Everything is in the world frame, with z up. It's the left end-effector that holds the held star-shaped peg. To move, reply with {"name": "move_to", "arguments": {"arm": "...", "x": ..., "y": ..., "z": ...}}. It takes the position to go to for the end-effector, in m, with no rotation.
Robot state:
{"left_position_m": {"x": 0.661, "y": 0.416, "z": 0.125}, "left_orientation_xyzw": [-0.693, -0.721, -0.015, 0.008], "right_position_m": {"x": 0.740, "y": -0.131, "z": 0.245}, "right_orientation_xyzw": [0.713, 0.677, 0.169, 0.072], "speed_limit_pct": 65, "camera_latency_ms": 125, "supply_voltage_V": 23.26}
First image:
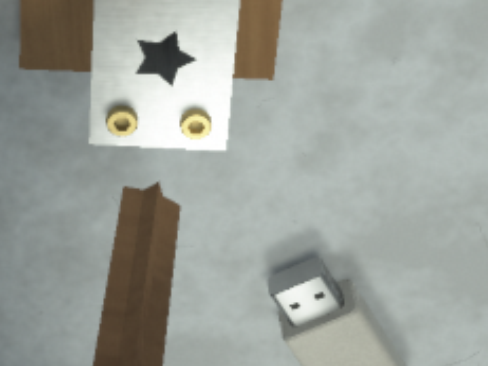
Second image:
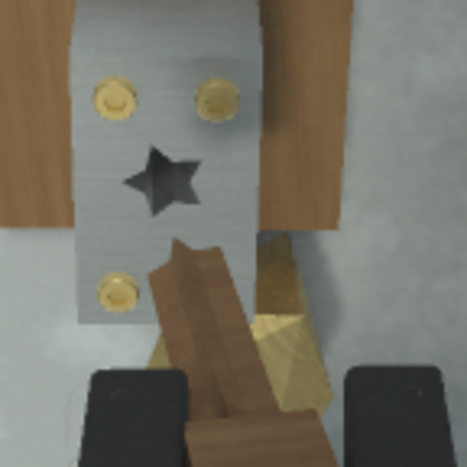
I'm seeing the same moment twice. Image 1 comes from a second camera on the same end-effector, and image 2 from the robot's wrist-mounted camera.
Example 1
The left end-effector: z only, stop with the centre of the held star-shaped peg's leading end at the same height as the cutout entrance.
{"name": "move_to", "arguments": {"arm": "left", "x": 0.661, "y": 0.416, "z": 0.095}}
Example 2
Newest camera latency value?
125 ms
